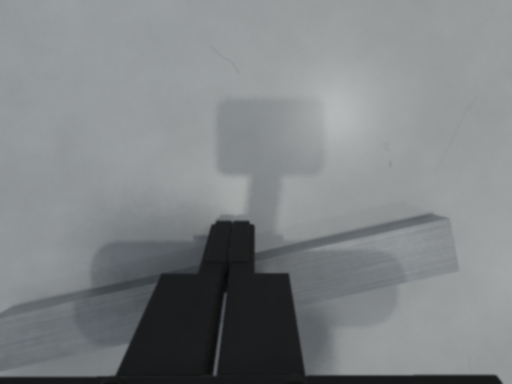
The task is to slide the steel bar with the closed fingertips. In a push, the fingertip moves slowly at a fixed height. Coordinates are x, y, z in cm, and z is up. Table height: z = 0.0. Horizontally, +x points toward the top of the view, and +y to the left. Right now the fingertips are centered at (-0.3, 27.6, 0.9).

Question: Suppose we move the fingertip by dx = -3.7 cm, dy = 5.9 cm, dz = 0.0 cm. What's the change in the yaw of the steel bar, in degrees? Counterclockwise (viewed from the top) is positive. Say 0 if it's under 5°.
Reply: 8

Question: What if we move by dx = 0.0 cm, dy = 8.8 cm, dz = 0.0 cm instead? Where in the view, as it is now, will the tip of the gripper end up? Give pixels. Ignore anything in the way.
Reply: (29, 234)

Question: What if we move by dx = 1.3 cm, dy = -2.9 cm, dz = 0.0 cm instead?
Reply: (299, 205)
